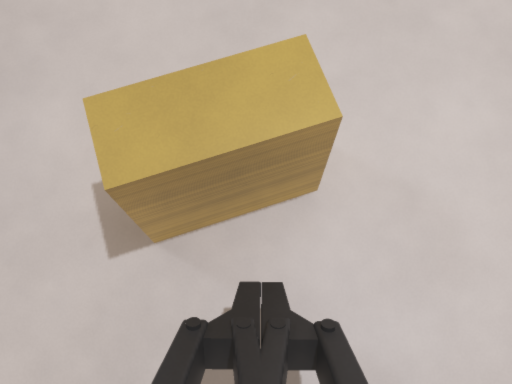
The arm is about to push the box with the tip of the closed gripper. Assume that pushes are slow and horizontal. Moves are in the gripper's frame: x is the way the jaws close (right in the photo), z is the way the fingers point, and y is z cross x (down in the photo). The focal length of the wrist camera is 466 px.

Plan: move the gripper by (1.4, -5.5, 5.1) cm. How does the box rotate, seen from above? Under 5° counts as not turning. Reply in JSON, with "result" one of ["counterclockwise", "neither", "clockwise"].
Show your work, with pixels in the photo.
The push goes from (261, 295) to (296, 110).
In the photo, it goes mostly up.
The center of mass is at (220, 152).
The push's line passes right of the center of mass.
Pushing up, right of the center of mass, turns it counterclockwise.
Answer: {"result": "counterclockwise"}
